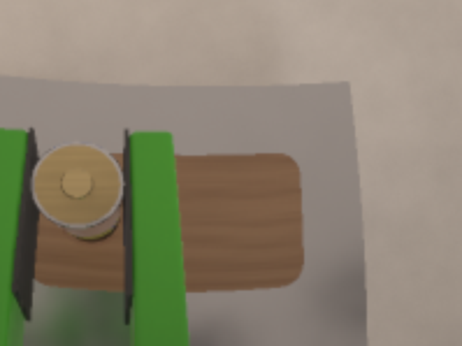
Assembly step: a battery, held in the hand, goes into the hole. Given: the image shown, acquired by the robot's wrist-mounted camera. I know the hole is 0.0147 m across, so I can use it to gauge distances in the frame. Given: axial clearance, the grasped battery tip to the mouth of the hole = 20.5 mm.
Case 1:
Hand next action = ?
It's lined up and straight, so push it straight in.
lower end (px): [88, 209]
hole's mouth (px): [91, 215]
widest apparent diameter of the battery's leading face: 63 px
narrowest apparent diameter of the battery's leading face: 58 px
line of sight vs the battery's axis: 5 degrees
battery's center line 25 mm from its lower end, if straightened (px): [84, 199]
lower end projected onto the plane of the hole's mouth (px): [91, 215]
